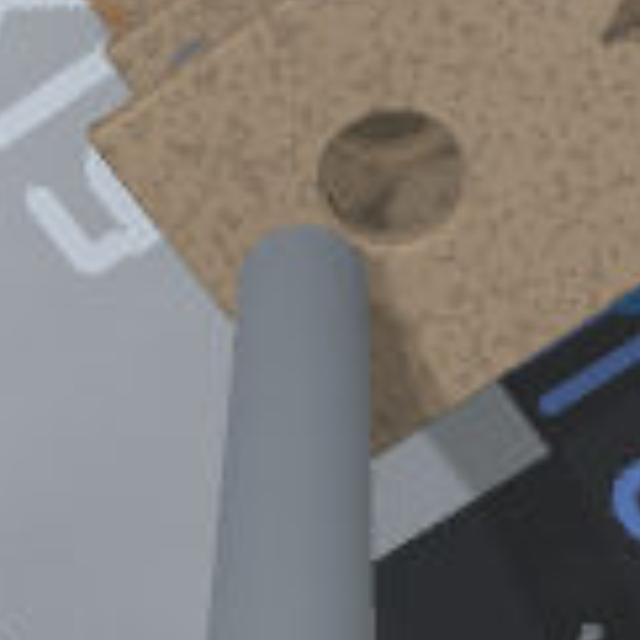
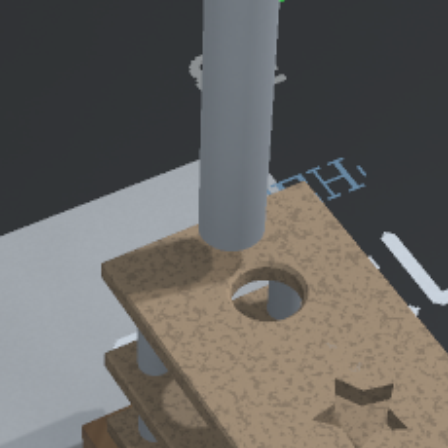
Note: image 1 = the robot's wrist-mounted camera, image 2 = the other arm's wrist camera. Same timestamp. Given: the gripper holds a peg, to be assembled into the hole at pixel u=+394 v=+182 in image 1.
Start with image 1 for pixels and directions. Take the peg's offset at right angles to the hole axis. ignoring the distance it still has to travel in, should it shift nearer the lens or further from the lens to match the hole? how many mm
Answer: nearer the lens, 5.4 mm
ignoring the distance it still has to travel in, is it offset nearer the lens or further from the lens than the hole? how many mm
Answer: further from the lens, 5.4 mm
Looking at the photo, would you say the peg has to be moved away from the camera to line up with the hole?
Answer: No
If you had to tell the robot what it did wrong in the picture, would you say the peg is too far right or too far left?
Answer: I'd say it's too far left.
